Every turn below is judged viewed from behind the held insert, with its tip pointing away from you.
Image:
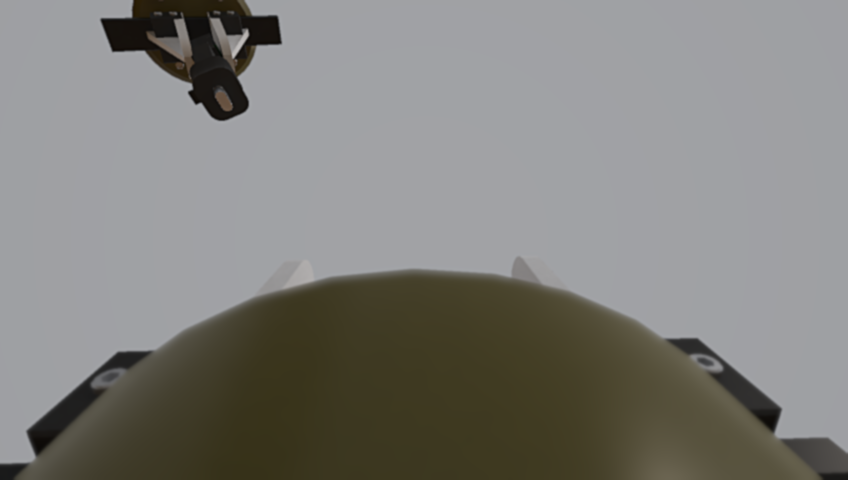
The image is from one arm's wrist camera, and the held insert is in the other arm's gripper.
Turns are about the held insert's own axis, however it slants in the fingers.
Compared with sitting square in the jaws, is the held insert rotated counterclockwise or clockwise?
clockwise
